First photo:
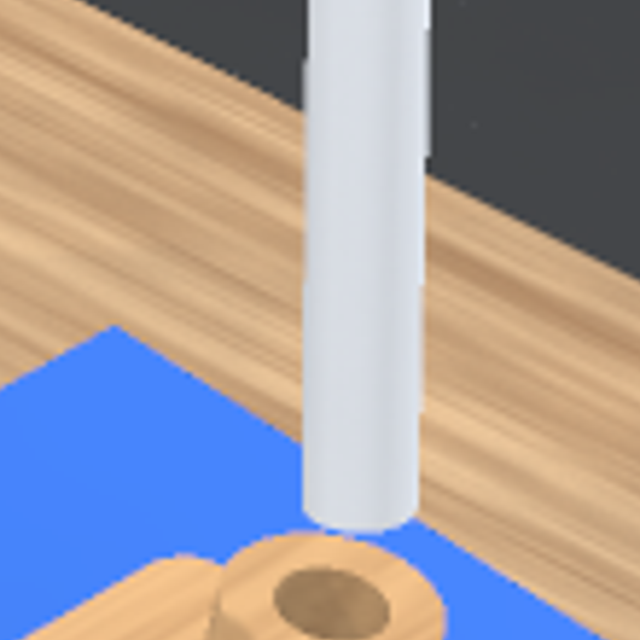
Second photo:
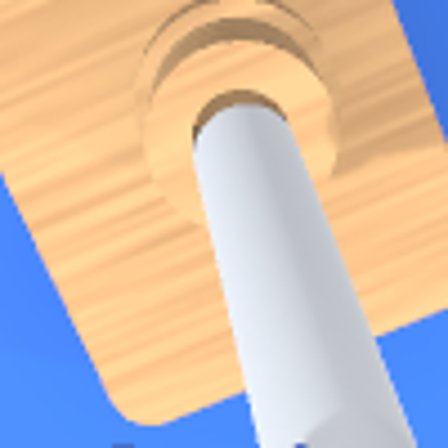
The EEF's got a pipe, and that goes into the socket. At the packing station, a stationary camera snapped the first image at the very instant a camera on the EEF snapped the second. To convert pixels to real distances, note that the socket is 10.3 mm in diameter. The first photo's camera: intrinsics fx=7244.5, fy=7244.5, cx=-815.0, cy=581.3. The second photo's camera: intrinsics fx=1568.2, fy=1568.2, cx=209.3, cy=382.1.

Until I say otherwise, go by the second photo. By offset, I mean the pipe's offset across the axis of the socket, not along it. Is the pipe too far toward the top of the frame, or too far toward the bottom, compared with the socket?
Too far toward the top
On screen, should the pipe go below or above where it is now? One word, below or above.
below
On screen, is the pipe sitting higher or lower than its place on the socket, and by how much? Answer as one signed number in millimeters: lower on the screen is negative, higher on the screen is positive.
+0.7 mm
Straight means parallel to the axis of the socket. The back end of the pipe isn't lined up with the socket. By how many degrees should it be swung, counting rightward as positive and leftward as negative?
-5°
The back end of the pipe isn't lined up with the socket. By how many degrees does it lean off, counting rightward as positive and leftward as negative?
+5°
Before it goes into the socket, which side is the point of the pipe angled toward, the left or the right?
It's angled toward the left.
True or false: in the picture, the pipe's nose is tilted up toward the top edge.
True
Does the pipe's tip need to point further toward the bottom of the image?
Yes
